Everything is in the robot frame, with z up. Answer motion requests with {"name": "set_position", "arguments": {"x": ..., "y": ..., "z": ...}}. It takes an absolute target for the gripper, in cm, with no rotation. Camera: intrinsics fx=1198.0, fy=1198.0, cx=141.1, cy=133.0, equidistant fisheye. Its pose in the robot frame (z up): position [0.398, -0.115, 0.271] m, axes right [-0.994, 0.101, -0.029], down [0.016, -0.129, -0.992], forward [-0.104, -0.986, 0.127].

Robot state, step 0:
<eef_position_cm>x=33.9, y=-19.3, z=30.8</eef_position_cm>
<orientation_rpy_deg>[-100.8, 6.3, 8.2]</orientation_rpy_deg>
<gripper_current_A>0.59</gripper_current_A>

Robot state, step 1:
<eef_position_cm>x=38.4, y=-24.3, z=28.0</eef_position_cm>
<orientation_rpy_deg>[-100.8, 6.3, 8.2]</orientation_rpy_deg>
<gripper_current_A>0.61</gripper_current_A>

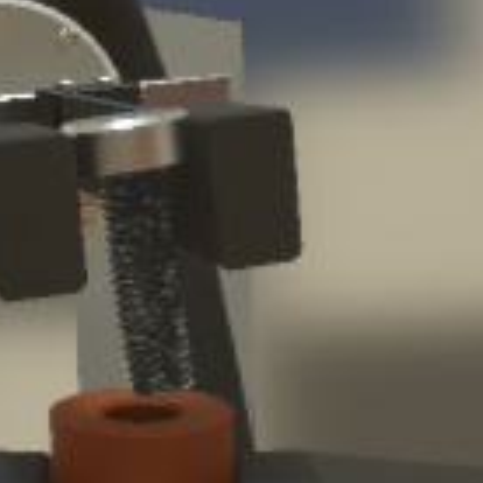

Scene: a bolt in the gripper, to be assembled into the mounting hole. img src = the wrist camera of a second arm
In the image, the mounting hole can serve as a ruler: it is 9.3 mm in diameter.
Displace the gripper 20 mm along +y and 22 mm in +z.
{"name": "set_position", "arguments": {"x": 38.4, "y": -22.3, "z": 30.2}}
